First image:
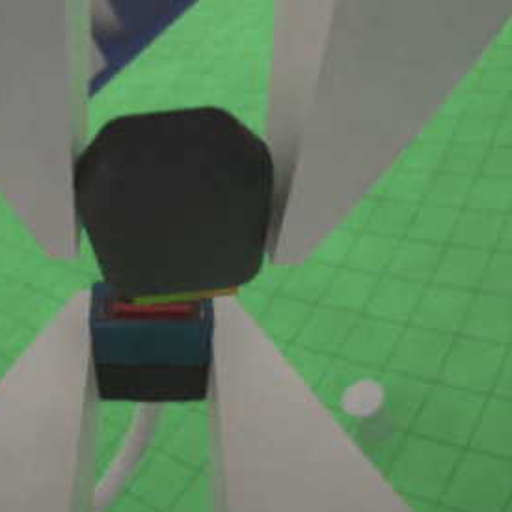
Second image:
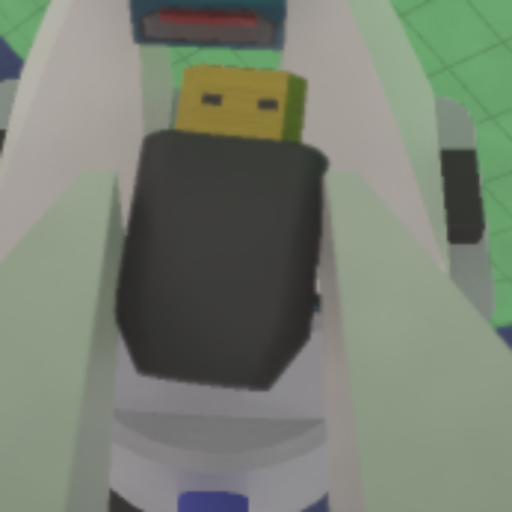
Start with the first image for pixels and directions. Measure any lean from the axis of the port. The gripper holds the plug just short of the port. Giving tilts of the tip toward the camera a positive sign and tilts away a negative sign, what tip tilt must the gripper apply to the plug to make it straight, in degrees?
+15°
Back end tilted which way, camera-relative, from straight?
Toward the camera.
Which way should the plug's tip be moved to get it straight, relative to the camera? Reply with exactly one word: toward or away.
toward
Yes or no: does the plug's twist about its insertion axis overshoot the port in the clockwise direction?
No
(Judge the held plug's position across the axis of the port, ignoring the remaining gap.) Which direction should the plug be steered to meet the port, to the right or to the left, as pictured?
It should be steered to the left.
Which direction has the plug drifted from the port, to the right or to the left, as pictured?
It has drifted to the right.
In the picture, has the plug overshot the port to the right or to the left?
It has overshot to the right.
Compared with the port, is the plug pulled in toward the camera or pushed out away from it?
Pulled in
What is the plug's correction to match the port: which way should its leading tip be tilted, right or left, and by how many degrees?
Left, 4 degrees
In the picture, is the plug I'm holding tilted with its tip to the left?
No
